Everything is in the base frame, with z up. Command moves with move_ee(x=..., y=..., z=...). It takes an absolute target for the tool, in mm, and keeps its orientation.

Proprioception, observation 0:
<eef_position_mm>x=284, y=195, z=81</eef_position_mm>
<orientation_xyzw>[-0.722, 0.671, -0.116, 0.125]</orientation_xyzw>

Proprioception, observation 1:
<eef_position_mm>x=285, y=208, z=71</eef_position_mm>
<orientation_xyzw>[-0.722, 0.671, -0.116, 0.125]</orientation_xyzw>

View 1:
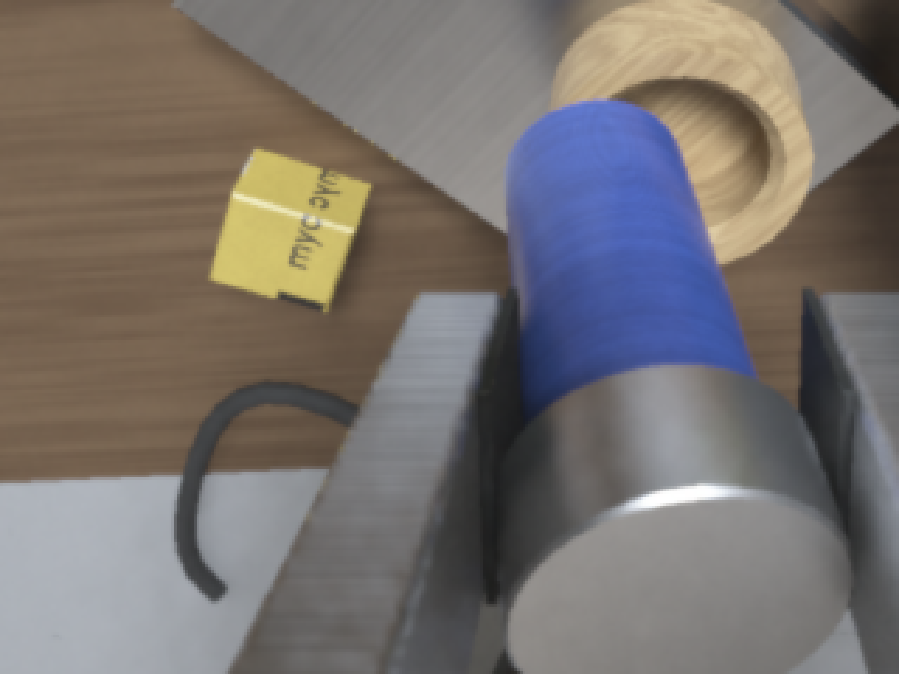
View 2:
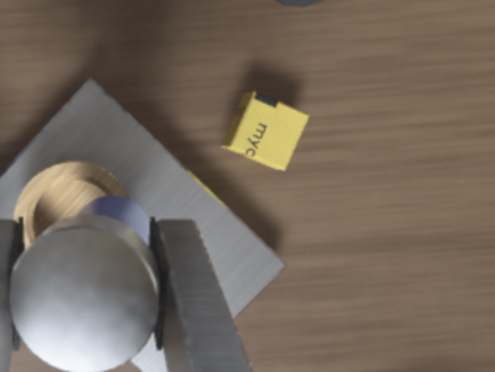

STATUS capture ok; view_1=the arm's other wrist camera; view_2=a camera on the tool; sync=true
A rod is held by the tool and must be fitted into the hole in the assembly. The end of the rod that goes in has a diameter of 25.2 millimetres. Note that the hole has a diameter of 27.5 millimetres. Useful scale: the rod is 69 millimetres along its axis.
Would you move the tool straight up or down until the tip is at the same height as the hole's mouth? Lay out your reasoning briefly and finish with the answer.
Now at x=285, y=208, z=71
Move by x=0, y=0, z=-4
x: 285 + 0 = 285
y: 208 + 0 = 208
z: 71 - 4 = 67
Answer: move_ee(x=285, y=208, z=67)
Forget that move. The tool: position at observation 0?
x=284, y=195, z=81
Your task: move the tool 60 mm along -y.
move_ee(x=285, y=148, z=71)
